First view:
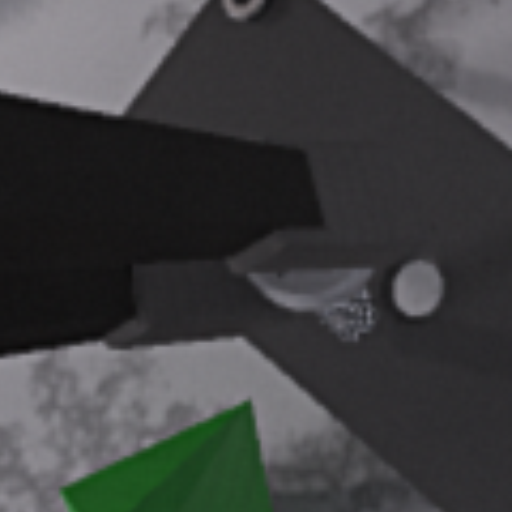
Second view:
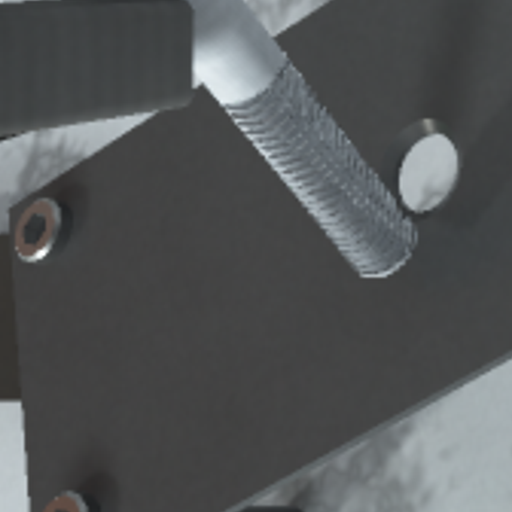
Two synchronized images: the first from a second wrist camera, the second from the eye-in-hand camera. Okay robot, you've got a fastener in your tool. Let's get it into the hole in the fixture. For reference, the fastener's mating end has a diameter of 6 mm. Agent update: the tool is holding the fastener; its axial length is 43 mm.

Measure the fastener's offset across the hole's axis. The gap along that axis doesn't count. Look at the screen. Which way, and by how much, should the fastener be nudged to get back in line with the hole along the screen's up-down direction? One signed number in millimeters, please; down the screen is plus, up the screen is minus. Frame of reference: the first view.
-4 mm
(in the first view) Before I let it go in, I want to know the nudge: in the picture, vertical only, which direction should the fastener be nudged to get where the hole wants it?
Up
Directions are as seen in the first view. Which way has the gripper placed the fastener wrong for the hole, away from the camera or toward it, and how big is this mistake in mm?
Away from the camera, 6 mm.
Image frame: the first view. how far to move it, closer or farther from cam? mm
closer, 6 mm
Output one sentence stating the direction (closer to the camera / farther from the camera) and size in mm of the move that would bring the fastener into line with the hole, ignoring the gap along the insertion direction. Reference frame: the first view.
Move it 6 mm closer to the camera.
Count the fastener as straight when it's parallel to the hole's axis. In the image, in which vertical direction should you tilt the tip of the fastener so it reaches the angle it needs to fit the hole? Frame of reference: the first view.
Up
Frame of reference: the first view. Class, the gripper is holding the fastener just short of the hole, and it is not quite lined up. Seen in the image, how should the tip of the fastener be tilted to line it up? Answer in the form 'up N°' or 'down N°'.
up 10°
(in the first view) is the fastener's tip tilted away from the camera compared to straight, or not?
yes
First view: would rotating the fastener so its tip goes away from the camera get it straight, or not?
no
